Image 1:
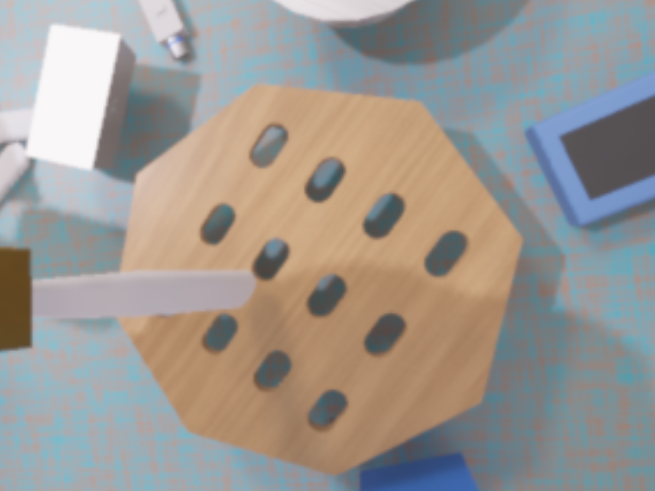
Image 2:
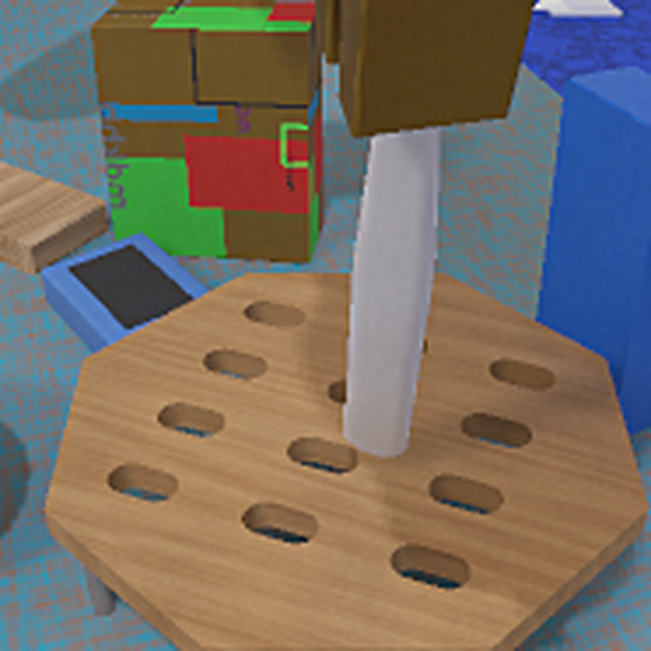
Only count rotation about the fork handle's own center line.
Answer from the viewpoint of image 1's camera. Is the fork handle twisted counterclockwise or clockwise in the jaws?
clockwise
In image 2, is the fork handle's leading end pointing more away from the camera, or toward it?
away
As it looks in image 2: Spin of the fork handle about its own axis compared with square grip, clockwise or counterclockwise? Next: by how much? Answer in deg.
clockwise, 32.0°
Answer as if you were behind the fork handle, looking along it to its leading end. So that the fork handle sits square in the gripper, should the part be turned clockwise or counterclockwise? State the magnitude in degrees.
counterclockwise, 32.0°
